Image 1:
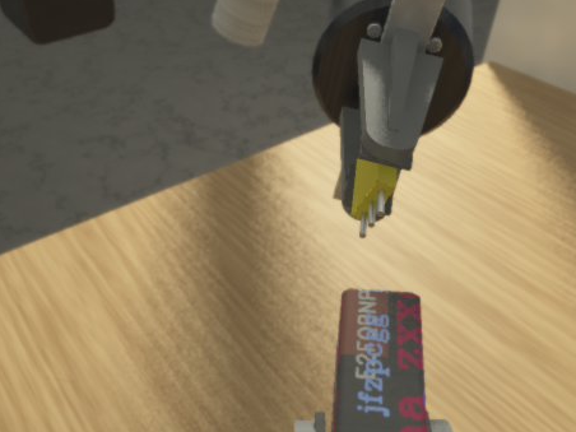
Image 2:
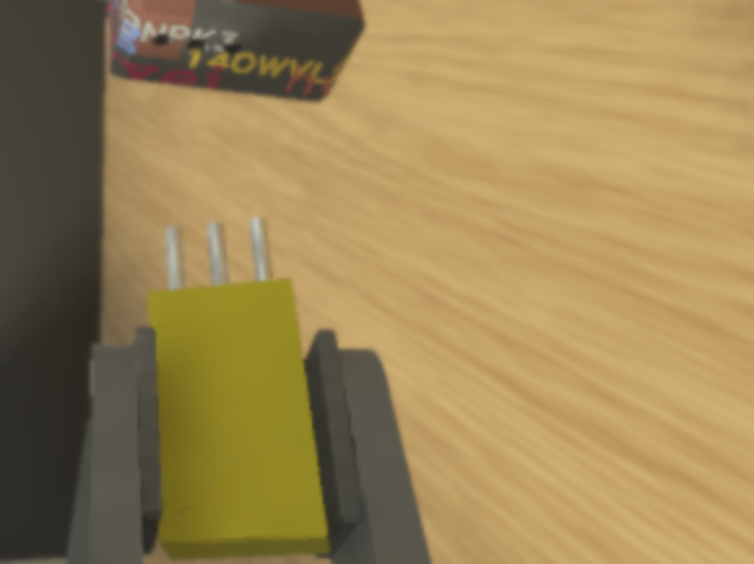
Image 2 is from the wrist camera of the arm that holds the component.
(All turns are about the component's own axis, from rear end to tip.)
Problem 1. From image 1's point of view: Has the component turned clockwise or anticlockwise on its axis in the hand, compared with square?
Clockwise

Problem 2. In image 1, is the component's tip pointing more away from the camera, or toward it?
Toward
